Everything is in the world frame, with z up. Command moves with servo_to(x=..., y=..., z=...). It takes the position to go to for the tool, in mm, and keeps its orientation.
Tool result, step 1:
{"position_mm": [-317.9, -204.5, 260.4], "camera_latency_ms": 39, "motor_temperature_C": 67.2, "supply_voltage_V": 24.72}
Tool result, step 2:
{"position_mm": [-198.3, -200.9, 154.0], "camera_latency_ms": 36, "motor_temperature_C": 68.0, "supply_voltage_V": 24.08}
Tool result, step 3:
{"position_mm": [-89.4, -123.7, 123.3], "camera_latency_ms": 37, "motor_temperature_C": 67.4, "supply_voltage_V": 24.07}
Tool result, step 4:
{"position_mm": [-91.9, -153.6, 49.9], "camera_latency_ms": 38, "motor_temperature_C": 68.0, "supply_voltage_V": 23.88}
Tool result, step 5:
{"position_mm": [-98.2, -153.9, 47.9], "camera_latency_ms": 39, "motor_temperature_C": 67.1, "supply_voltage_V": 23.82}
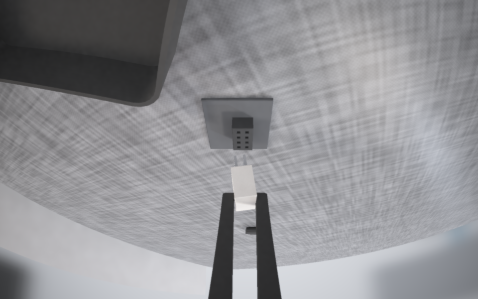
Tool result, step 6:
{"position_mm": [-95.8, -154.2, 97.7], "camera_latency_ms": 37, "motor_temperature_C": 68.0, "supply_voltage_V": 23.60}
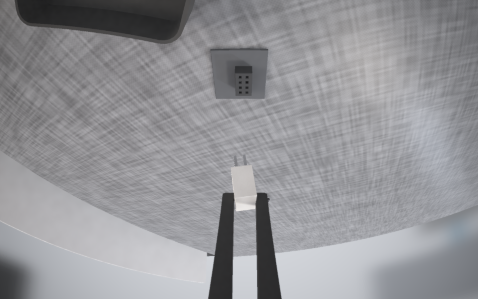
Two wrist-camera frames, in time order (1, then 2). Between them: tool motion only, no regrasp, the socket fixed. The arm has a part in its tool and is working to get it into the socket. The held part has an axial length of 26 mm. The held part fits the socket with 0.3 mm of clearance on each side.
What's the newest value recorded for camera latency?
37 ms
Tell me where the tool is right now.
[-95.8, -154.2, 97.7]
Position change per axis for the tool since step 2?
[102.5, 46.7, -56.3]
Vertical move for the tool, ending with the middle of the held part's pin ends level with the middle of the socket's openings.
servo_to(x=-95.8, y=-154.2, z=31.8)
